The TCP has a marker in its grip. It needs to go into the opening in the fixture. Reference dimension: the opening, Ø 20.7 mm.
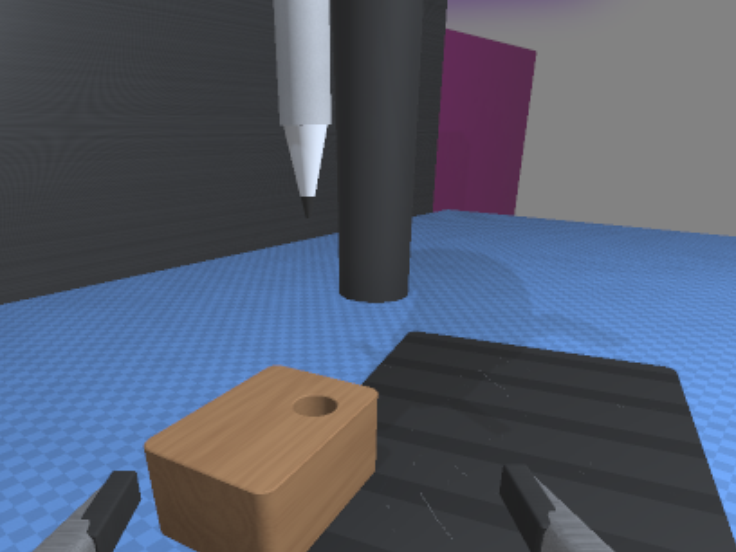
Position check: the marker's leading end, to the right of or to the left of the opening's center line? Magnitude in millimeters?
0 mm
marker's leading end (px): (308, 218)
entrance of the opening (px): (314, 404)
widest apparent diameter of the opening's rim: 44 px
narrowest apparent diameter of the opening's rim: 21 px
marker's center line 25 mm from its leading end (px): (306, 149)
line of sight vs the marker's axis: 82°
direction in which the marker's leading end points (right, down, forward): [0.01, 0.90, 0.43]
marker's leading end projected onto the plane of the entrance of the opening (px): (314, 404)
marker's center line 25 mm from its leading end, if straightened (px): (306, 149)
